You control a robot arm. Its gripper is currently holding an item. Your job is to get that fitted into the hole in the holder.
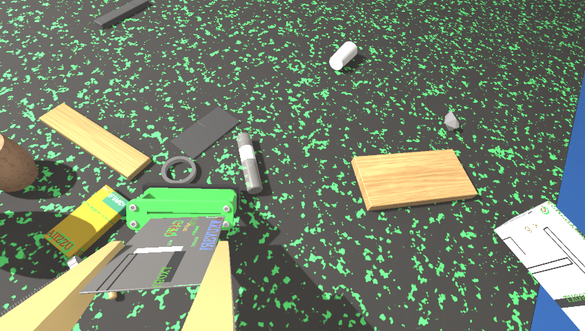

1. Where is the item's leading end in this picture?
(188, 217)
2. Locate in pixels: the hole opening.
(184, 213)
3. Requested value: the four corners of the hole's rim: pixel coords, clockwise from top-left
(147, 211), (220, 212), (220, 215), (147, 214)
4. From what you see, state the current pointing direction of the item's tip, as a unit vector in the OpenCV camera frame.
[-0.12, -0.20, 0.97]
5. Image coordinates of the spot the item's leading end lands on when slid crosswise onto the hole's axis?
(181, 217)
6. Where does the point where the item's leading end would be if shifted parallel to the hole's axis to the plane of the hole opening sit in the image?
(191, 213)
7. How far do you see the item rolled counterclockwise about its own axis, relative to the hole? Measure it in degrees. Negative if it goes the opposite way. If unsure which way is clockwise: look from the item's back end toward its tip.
+3
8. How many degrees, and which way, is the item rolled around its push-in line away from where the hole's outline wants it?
3° counterclockwise.
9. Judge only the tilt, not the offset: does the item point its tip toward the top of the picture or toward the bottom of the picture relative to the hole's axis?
up
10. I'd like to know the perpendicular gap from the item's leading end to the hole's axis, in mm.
5.3
